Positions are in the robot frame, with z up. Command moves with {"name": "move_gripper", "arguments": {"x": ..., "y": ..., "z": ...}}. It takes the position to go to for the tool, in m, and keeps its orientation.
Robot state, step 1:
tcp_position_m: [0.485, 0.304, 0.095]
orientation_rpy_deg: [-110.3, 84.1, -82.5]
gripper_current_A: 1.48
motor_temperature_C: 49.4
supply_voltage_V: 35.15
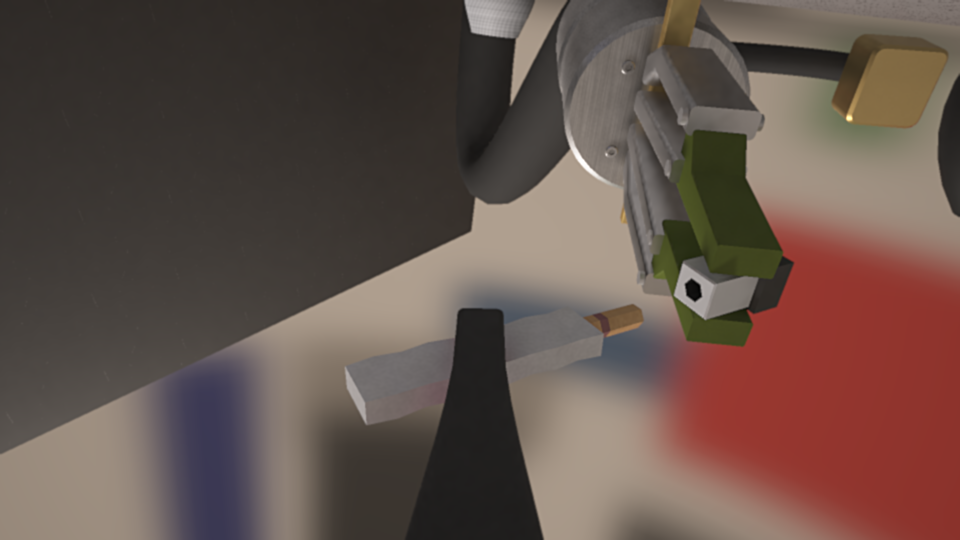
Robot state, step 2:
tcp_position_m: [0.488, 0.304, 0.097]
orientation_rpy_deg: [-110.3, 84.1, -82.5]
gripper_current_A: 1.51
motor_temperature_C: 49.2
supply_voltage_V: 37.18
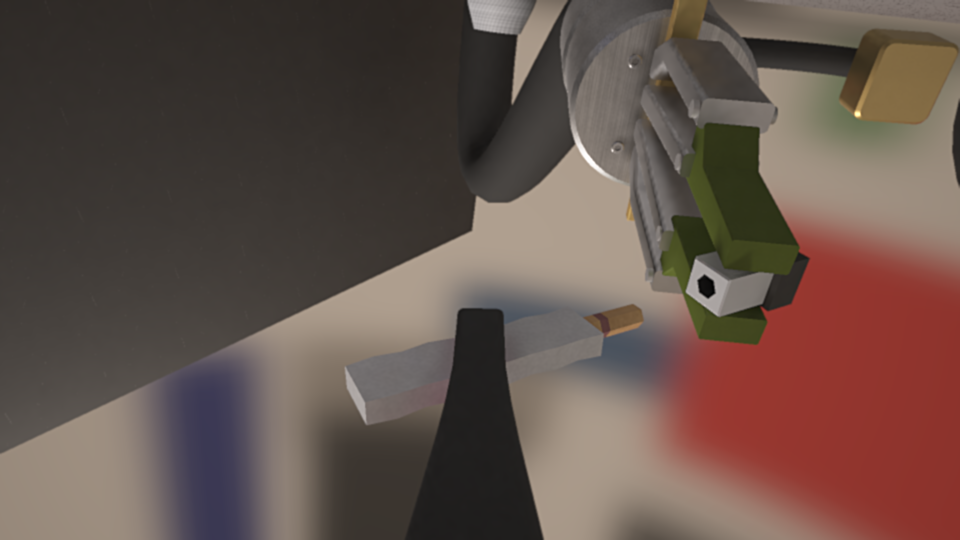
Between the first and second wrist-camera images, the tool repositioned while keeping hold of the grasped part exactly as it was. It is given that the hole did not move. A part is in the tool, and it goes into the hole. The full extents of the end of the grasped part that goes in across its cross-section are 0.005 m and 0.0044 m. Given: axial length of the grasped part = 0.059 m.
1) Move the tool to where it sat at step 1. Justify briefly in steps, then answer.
Now at [0.488, 0.304, 0.097]
Move by [-0.003, 0.000, -0.002]
x: 0.488 - 0.003 = 0.485
y: 0.304 + 0.000 = 0.304
z: 0.097 - 0.002 = 0.095
Answer: {"name": "move_gripper", "arguments": {"x": 0.485, "y": 0.304, "z": 0.095}}
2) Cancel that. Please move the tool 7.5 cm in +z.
{"name": "move_gripper", "arguments": {"x": 0.488, "y": 0.304, "z": 0.172}}
